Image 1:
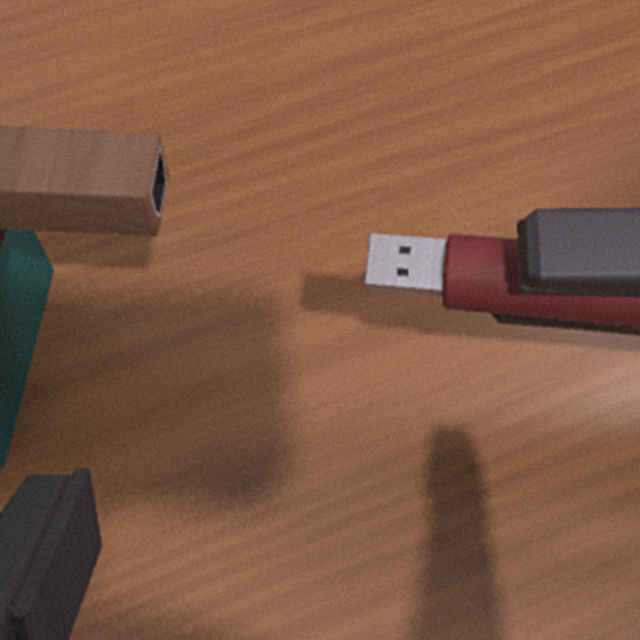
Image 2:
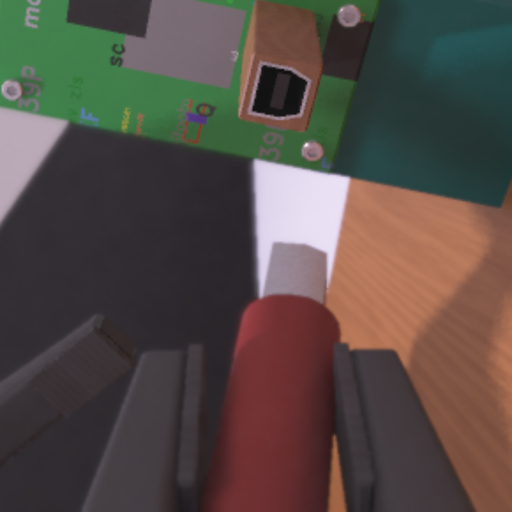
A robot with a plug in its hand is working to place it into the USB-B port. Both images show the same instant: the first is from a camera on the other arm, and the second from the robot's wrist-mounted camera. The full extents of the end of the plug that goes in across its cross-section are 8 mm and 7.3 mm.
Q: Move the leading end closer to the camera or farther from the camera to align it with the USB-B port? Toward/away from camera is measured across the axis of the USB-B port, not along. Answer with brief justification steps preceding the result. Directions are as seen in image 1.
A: Image 1: leading end at [369, 264], USB-B port at [159, 185]
Image 2: leading end at [300, 266], USB-B port at [280, 93]
Let g be the gap along the axis, d the offset away from image 1's camera, and s the offset downward in image 1
s ≈ 11.1 mm
In image 1 it looks 33.3 mm out along the axis: 0.98 g + 0.21 d - 0.01 s = 33.3
In image 2 it looks 1.9 mm across the axis (right is positive): 0.95 d + 0.3 s = 1.9
Solving: g = 34.4 mm, d = -1.5 mm
Final answer: farther
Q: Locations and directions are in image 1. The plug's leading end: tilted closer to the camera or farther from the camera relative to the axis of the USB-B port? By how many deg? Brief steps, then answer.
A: Leading end at [369, 264]
20 mm back along its center line: [497, 275]
If it were straight, that would be at [496, 271]
The difference has a component of 3.3 px closer to the camera
At about 1.14 px/mm, that's 3.3 / 1.14 = 2.9 mm
Its rear end leans asin(2.9 / 20) = 8° that way, so its leading end points farther from the camera
Final answer: 8 degrees farther
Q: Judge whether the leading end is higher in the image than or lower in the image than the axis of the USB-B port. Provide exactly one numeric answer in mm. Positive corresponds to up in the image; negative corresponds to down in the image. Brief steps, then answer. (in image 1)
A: Leading end at [369, 264], USB-B port at [159, 185]
Gap along the axis ≈ 34.4 mm
Pushed straight in, it lands at [153, 254]
Its miss has a component of 69.3 px down in the image
Scale that way ≈ 6.22 px/mm
Offset = 69.3 / 6.22 = 11.1 mm
Final answer: -11.1
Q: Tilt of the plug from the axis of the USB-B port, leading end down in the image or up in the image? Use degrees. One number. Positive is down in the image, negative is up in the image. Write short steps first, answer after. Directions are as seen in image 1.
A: Leading end at [369, 264]
20 mm back along its center line: [497, 275]
If it were straight, that would be at [496, 271]
The difference has a component of 3.6 px down in the image
At about 6.43 px/mm, that's 3.6 / 6.43 = 0.6 mm
Its rear end leans asin(0.6 / 20) = 2° that way, so its leading end points up in the image
Final answer: -2
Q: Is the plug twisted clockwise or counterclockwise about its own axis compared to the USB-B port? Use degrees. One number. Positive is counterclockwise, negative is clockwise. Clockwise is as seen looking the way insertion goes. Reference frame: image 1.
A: 13
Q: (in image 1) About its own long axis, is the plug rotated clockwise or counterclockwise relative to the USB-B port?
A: counterclockwise
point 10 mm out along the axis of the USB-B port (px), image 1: [220, 187]
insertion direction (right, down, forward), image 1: [-1.00, -0.05, 0.04]
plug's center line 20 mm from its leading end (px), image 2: [284, 376]
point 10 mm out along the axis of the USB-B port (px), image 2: [281, 117]
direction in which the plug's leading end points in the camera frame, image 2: [0.20, -0.45, 0.87]
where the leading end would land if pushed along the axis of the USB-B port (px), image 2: [293, 151]
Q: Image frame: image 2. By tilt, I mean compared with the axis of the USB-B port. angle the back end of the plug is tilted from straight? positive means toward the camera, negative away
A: -4°
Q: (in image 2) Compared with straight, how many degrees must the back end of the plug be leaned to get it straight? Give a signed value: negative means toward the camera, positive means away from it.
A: -4°
